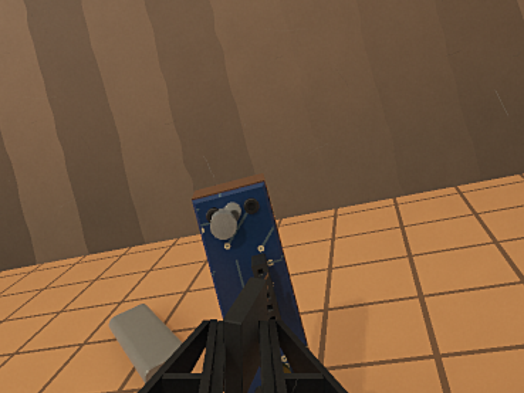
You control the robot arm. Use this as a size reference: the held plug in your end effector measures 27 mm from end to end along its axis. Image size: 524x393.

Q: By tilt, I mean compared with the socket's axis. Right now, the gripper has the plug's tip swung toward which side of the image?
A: Right

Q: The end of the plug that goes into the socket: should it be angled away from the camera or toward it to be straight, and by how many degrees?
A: Away from the camera, 2.8°

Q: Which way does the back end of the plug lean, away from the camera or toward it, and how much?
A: Away from the camera, 2.8 degrees.

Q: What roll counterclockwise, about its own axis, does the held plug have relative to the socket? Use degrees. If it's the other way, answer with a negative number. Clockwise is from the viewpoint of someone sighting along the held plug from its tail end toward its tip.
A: -14.6

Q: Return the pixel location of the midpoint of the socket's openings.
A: [266, 295]

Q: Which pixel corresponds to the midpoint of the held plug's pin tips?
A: [266, 298]

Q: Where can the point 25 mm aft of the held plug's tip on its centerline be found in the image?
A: [236, 355]

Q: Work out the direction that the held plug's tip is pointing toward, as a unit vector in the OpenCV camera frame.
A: [0.32, -0.08, 0.94]

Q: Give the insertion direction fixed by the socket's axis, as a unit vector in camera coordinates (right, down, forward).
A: [0.00, 0.00, 1.00]

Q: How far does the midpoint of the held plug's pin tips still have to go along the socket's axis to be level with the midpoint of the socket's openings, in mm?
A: 4.5 mm

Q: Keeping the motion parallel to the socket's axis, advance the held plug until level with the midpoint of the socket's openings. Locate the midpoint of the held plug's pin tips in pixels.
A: [265, 291]

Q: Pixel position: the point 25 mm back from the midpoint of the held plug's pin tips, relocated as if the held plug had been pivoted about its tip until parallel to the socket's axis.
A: [271, 349]
